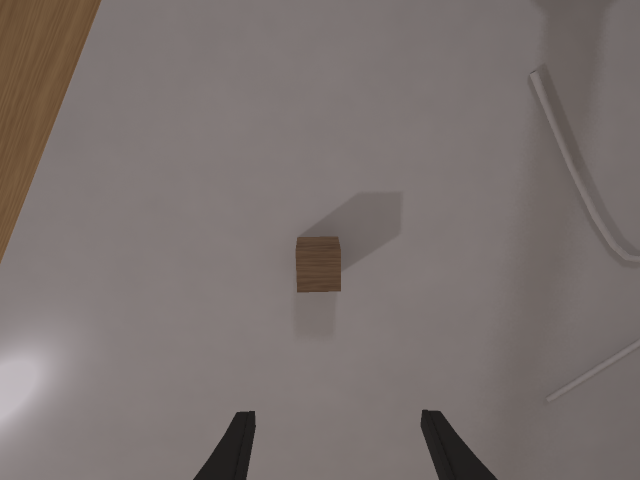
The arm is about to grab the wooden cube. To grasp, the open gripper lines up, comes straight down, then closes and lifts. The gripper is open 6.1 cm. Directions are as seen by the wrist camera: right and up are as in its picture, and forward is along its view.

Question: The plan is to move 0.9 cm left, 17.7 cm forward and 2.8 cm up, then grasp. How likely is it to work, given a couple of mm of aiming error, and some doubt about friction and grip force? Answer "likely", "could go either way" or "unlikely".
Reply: could go either way
